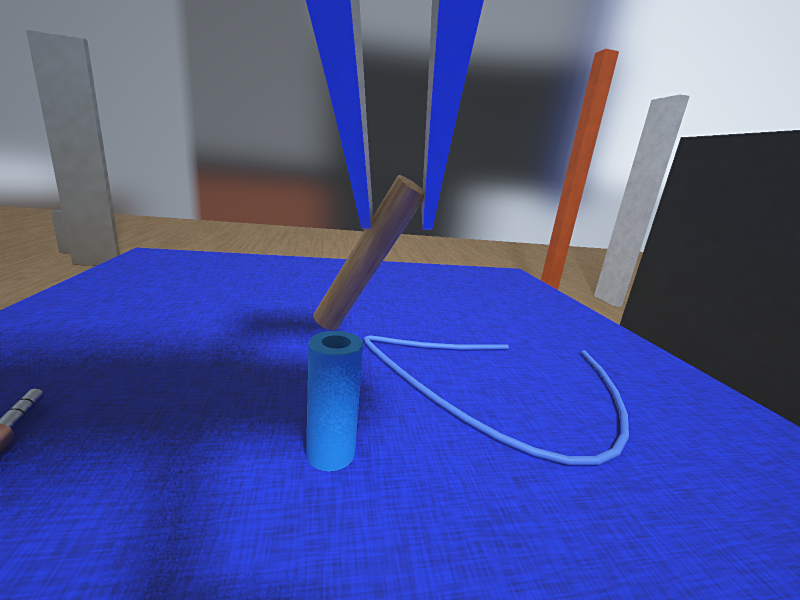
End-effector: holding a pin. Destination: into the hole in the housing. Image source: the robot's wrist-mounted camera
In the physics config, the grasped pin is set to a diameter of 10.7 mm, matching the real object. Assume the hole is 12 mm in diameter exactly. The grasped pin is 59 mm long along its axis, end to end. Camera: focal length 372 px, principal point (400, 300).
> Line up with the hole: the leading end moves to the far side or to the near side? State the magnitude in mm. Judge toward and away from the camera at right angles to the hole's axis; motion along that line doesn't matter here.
far side, 7.7 mm
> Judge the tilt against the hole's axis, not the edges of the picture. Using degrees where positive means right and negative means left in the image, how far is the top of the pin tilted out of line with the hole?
25°
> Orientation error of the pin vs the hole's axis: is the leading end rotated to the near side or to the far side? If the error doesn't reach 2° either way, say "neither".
far side
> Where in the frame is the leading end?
(326, 319)
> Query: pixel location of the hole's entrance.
(336, 341)
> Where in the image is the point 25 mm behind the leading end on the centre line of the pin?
(358, 269)
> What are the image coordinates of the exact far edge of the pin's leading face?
(328, 312)
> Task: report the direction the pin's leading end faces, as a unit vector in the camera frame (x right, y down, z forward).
[-0.54, 0.73, 0.43]
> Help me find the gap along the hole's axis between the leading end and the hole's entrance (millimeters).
12.9 mm
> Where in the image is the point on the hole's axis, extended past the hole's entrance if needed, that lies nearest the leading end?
(337, 312)
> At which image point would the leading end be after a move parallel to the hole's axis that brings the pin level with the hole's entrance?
(325, 350)
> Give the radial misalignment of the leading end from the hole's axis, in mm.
8.7 mm
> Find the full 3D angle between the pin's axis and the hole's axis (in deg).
28°
